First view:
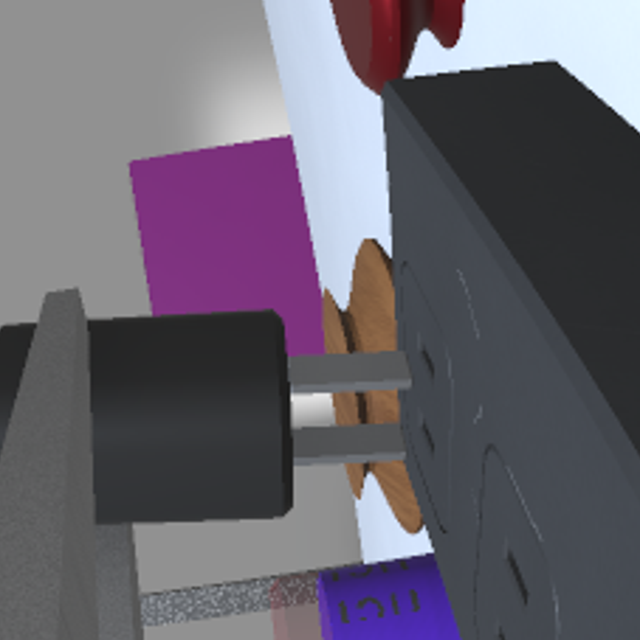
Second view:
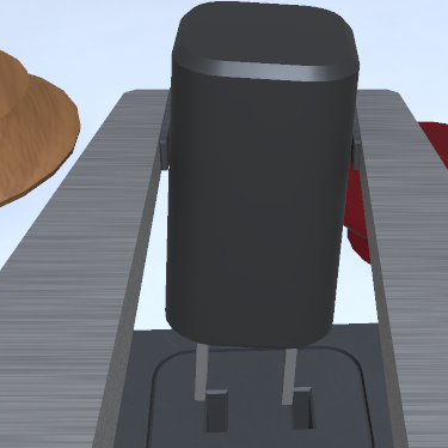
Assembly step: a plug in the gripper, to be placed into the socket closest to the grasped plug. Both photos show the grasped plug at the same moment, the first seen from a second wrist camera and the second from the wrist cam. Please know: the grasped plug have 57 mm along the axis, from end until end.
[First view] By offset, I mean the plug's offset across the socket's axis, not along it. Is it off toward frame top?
No
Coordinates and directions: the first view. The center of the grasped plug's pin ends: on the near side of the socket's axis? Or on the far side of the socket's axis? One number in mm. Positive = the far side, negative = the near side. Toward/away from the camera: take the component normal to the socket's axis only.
3
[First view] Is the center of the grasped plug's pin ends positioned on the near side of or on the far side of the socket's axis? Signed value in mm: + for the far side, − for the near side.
3
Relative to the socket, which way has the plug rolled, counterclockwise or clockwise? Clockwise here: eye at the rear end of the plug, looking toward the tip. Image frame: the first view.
clockwise
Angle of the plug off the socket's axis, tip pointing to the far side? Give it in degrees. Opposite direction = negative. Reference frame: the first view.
-1
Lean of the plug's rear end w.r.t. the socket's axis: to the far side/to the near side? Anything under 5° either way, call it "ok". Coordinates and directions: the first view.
ok
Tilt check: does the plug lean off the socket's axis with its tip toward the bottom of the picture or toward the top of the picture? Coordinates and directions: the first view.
down
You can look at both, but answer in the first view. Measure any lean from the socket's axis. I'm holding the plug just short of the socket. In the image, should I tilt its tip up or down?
Up
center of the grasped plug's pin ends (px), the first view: (407, 406)
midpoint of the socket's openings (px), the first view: (426, 397)
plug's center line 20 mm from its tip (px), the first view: (261, 413)
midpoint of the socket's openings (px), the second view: (259, 409)
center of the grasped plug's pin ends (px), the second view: (243, 390)
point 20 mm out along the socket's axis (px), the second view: (257, 302)
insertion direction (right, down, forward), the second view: [0.00, 0.88, 0.47]
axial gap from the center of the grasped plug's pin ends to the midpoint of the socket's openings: 2 mm
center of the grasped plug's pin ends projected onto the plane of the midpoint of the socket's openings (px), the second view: (244, 401)
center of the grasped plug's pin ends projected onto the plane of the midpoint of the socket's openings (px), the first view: (423, 403)
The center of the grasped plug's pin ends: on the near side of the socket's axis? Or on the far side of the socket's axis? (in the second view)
far side
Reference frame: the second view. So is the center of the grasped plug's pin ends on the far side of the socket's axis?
yes
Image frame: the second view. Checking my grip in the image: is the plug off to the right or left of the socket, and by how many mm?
Left, 2 mm
